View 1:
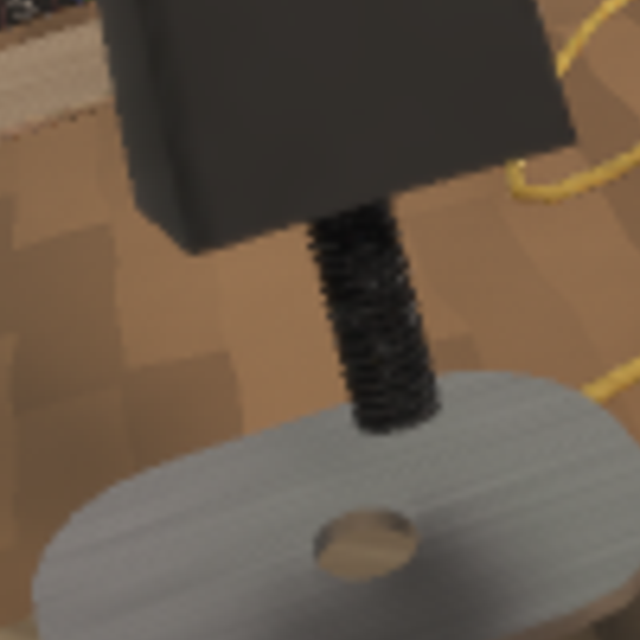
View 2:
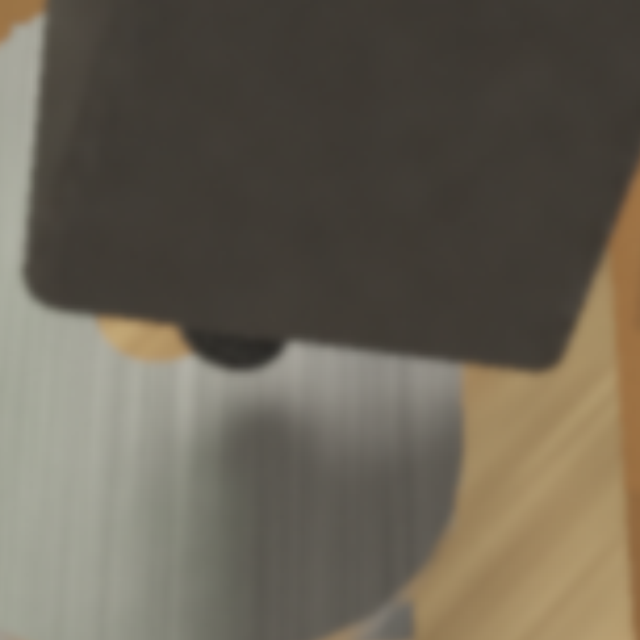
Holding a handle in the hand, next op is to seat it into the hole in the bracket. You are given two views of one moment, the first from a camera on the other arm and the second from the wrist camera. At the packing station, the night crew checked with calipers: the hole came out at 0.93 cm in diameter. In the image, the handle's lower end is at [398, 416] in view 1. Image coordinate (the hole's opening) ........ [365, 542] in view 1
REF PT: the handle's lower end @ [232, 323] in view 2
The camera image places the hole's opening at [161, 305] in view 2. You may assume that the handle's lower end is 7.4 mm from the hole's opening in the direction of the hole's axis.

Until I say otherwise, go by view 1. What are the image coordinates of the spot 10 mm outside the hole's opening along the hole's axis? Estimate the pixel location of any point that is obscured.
[348, 450]
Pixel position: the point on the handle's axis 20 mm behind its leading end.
[344, 197]
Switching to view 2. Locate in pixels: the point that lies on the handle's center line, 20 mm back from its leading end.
[297, 143]
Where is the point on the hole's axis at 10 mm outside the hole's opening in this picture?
[144, 223]
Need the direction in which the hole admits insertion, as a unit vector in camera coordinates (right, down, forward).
[0.00, 0.50, 0.87]
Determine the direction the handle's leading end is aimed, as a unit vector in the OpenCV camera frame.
[-0.27, 0.50, 0.82]
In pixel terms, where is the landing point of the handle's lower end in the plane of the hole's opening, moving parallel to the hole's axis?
[242, 381]
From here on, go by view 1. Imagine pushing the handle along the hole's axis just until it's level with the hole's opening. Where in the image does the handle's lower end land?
[408, 483]
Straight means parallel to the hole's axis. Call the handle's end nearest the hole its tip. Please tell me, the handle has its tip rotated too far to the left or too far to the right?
Too far to the right.
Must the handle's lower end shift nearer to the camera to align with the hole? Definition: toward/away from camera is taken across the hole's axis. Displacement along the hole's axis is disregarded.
yes
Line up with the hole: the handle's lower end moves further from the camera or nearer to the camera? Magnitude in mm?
7.2 mm nearer
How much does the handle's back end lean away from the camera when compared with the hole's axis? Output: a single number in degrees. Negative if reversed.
15
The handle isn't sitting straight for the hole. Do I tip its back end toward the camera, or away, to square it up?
Toward
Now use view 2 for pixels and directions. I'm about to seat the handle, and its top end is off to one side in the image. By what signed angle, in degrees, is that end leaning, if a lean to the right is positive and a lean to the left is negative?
16°
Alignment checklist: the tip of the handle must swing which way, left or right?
right
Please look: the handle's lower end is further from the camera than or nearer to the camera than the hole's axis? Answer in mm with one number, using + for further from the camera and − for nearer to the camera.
-7.3
